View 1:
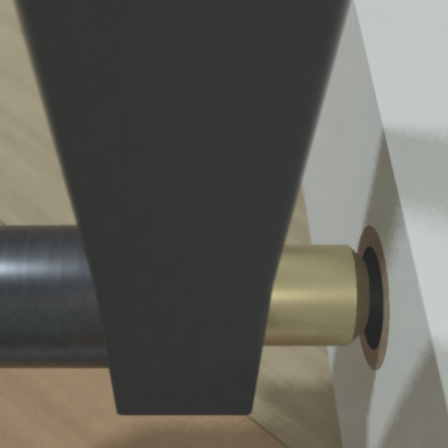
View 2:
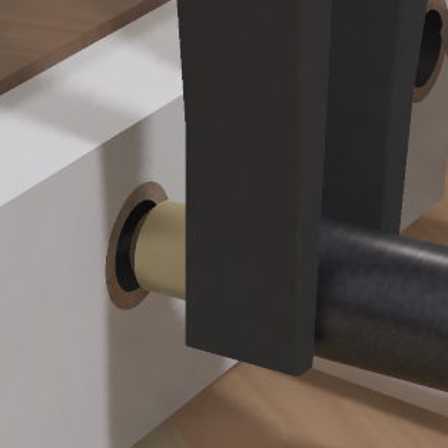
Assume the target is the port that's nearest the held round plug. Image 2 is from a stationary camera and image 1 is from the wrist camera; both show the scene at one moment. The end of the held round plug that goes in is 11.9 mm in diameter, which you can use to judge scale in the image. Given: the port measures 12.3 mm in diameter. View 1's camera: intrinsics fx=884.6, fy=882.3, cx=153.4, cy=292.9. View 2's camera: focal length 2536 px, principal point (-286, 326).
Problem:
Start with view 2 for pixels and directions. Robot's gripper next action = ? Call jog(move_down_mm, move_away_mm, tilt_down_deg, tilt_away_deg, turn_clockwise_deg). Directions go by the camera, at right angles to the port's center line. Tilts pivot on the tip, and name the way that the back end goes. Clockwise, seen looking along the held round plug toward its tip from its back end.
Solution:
jog(0.7, 0.3, -1, 2, 0)
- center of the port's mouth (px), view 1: (371, 298)
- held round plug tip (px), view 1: (362, 295)
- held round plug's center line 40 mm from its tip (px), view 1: (20, 296)
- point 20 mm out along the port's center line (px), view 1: (200, 304)
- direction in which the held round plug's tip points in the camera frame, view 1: [1.00, -0.01, -0.03]
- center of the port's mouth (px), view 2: (138, 245)
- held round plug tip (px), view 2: (146, 242)
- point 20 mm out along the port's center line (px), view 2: (280, 279)
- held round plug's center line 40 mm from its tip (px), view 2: (437, 316)
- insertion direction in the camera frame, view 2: [-0.79, -0.23, 0.57]
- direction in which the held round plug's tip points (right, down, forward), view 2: [-0.76, -0.24, 0.60]
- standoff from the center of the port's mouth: 0.0012 m
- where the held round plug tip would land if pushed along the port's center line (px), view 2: (138, 240)
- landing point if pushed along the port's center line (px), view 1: (372, 294)

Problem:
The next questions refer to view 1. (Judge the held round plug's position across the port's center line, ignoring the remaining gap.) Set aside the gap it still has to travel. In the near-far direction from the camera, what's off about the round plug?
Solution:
It's too near the camera.

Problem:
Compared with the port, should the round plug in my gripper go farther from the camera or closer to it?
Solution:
It should go farther from the camera.

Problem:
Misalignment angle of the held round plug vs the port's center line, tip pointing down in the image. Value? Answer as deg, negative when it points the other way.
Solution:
2

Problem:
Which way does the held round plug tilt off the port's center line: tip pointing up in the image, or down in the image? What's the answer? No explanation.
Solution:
down
